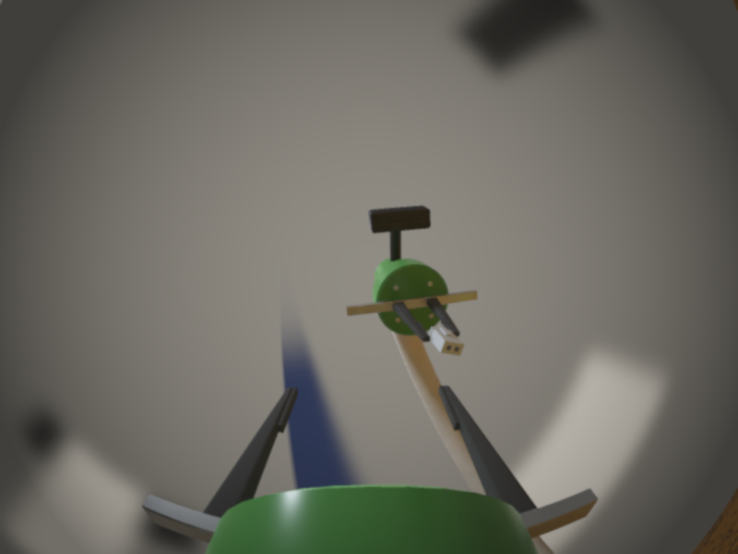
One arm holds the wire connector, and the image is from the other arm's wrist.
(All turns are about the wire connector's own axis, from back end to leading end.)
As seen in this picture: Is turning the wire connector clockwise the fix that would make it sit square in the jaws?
no
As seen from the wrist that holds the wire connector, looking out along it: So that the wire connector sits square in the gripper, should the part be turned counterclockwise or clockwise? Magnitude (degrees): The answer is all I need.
clockwise, 21 degrees
